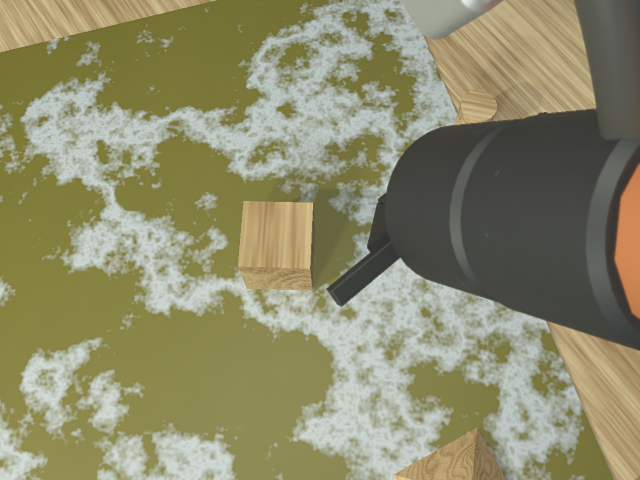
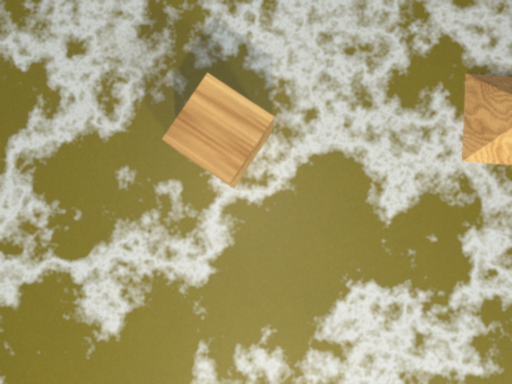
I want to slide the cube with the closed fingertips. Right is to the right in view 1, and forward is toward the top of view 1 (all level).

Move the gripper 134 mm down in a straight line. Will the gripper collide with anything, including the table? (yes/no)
yes
